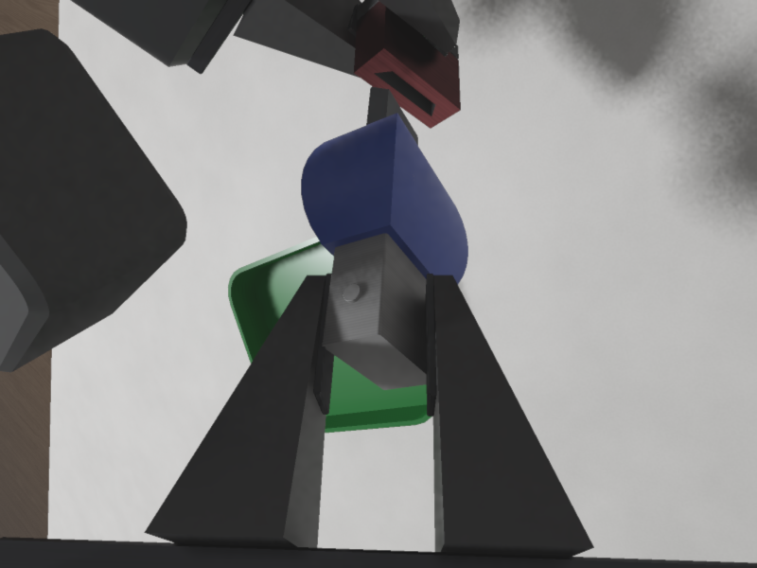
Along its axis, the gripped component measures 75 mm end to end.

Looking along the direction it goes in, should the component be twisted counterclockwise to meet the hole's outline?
Yes.
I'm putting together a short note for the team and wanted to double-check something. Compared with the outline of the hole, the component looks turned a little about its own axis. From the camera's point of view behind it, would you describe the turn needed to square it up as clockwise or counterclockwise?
Counterclockwise
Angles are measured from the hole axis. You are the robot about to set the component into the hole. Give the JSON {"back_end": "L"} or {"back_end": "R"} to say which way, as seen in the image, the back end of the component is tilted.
{"back_end": "L"}
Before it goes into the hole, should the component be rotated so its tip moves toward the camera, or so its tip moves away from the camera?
It should be rotated so its tip moves toward the camera.
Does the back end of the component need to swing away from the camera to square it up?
Yes
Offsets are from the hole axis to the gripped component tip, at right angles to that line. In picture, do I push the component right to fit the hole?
Yes
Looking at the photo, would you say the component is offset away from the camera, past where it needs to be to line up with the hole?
No
